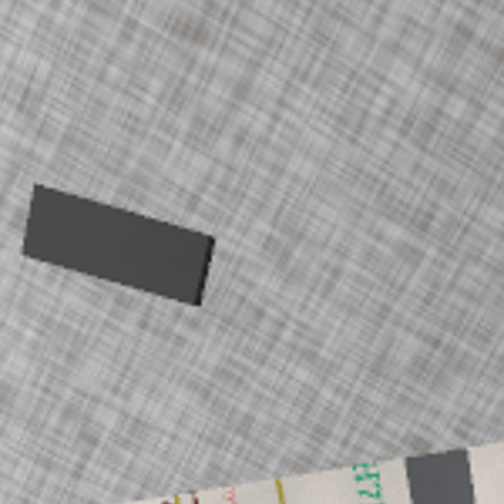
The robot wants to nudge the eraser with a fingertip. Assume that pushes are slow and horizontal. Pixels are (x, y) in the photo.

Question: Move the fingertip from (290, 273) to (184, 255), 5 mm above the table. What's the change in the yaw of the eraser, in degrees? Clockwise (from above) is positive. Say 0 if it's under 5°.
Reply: 0
